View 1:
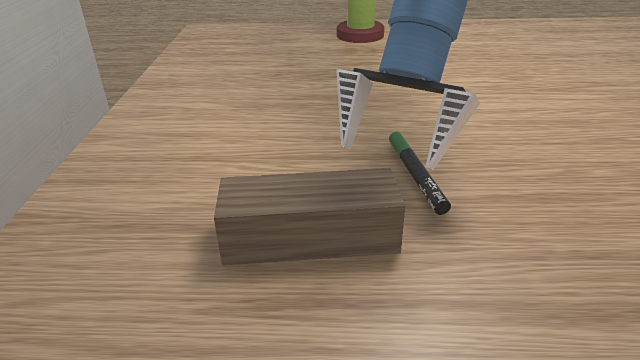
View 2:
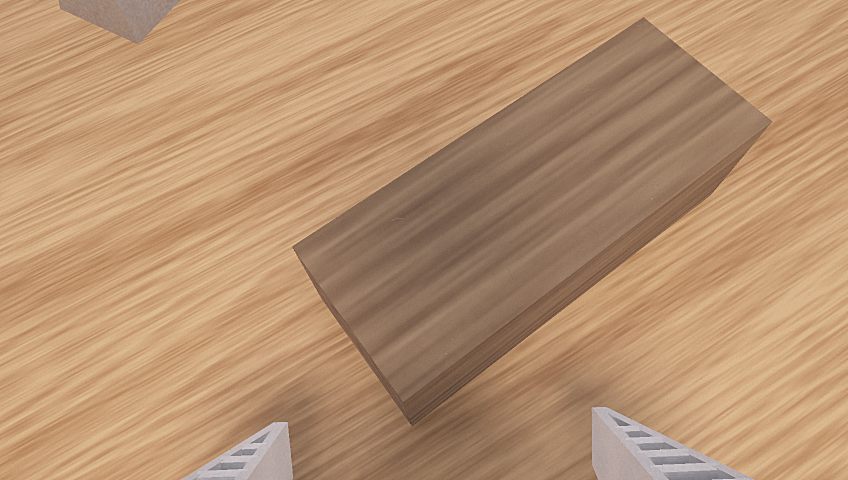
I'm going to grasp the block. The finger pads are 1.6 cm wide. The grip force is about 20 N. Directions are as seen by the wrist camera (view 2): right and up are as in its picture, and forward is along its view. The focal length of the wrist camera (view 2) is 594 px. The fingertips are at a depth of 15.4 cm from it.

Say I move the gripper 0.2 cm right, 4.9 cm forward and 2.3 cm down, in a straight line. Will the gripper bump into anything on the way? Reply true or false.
true

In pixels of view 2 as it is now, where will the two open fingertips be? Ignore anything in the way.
[327, 465] and [555, 454]

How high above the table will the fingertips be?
-0.3 cm
